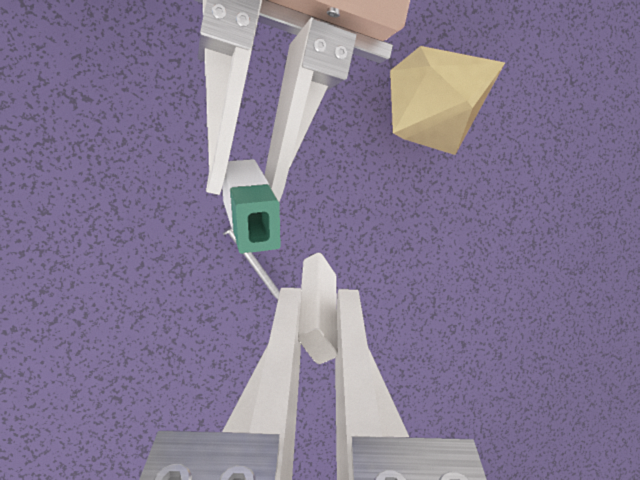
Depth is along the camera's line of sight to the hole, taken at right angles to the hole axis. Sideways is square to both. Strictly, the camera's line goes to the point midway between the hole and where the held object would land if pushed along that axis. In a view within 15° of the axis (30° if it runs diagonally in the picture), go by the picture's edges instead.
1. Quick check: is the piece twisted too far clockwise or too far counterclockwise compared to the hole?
counterclockwise
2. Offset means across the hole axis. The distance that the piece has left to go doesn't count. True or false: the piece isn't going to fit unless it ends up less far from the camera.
True
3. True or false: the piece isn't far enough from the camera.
False
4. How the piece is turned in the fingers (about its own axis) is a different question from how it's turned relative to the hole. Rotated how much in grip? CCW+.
+31.7°
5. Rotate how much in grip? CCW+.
-31.7°
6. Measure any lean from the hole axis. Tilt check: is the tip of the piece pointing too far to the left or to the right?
right
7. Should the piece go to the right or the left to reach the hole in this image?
The left
